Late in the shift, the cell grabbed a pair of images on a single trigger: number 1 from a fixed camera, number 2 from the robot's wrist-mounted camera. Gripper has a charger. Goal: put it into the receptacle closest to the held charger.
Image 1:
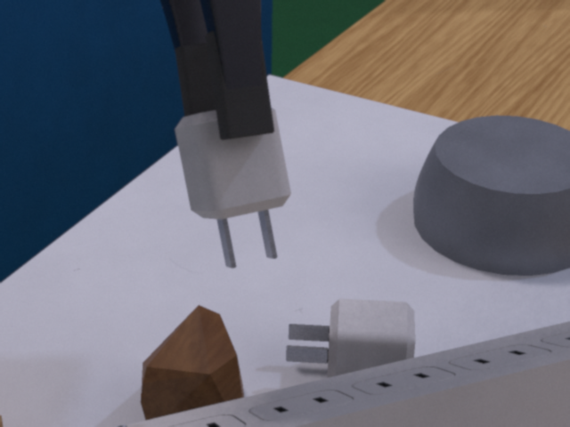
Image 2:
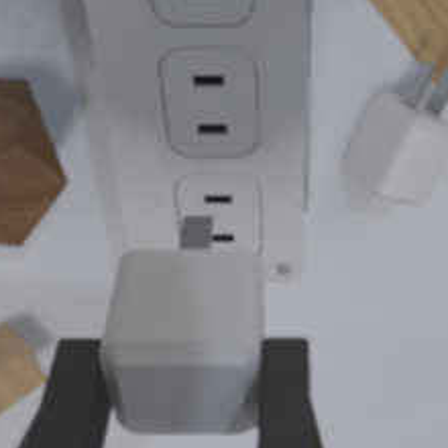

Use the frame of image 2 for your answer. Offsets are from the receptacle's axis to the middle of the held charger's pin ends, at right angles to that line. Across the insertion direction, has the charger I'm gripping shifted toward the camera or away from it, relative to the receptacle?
It has shifted away from the camera.
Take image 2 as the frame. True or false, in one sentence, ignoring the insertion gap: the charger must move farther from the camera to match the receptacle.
False, it must not move farther from the camera.
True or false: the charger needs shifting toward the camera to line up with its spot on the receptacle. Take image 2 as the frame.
True
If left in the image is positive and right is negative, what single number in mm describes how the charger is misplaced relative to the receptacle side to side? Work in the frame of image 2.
-1.8 mm
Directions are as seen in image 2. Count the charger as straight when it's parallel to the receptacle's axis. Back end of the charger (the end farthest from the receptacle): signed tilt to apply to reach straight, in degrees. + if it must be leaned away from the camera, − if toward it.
-2°
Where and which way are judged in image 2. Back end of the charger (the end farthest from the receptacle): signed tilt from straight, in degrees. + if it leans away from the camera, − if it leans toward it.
2°
